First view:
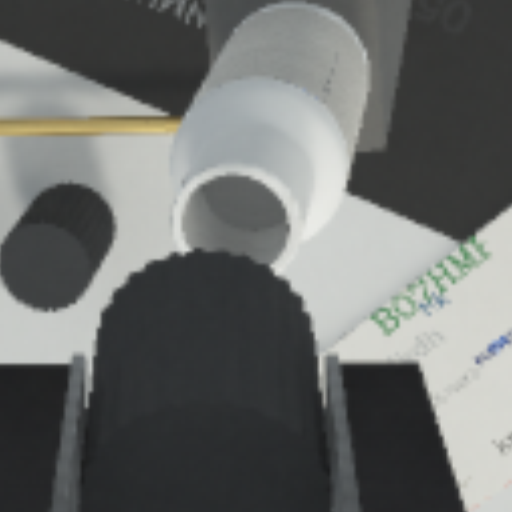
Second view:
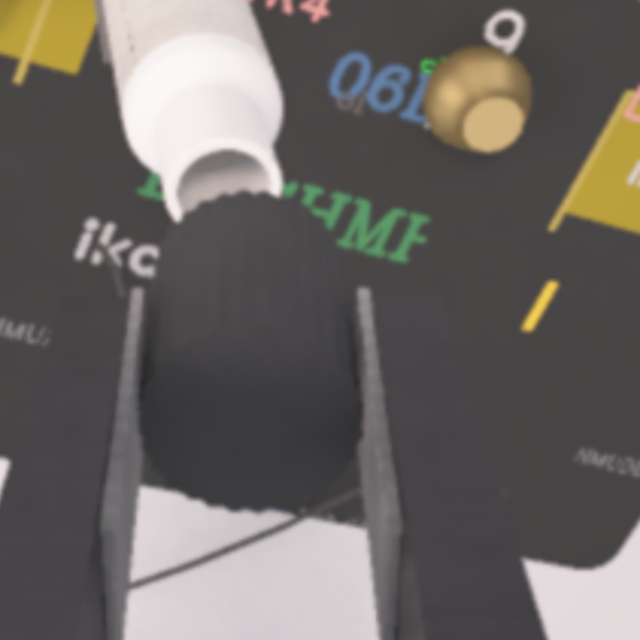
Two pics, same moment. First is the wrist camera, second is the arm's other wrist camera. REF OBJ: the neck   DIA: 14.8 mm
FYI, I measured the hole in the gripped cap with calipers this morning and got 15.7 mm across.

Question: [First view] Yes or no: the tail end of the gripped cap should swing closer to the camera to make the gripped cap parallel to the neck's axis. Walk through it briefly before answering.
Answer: Leading end at [205, 345]
20 mm back along its center line: [205, 460]
If it were straight, that would be at [170, 440]
The difference has a component of 7.6 px farther from the camera
At about 9.97 px/mm, that's 7.6 / 9.97 = 0.8 mm
Its tail end leans asin(0.8 / 20) = 2° that way, so its leading end points closer to the camera
Answer: yes

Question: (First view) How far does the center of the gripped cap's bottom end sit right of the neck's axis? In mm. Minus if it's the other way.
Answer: +1.6

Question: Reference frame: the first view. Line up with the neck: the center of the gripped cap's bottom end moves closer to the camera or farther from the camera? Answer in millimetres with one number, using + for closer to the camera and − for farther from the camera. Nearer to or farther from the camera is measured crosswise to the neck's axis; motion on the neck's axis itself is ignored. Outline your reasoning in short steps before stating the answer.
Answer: The first view: leading end at [205, 345], neck at [235, 225]
The second view: leading end at [250, 276], neck at [224, 190]
Let g be the gap along the axis, d the offset away from the first view's camera, and s the offset to the right in the first view
s ≈ 1.6 mm
In the first view it looks 12.1 mm out along the axis: 0.38 g + 0.93 d - 0.01 s = 12.1
In the second view it looks 9.9 mm out along the axis: 0.55 g - 0.72 d - 0.43 s = 9.9
Solving: g = 23.7 mm, d = 3.4 mm
Answer: +3.4

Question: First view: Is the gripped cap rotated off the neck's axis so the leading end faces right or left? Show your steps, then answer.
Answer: Leading end at [205, 345]
20 mm back along its center line: [205, 460]
If it were straight, that would be at [170, 440]
The difference has a component of 40.4 px right
At about 11.44 px/mm, that's 40.4 / 11.44 = 3.5 mm
Its tail end leans asin(3.5 / 20) = 10° that way, so its leading end points left
Answer: left
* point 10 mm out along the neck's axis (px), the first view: [222, 258]
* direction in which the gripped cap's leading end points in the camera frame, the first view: [-0.01, -0.41, 0.91]
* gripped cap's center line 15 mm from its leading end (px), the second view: [250, 350]
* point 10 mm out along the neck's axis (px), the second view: [235, 234]
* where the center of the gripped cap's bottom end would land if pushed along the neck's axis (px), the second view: [220, 165]
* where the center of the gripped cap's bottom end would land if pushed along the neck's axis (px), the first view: [238, 256]

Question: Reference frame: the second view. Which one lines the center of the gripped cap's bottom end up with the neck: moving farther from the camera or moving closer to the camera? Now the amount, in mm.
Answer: 3.7 mm farther

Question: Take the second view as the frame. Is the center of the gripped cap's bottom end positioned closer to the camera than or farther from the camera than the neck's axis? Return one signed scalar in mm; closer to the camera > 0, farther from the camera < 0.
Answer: +3.7
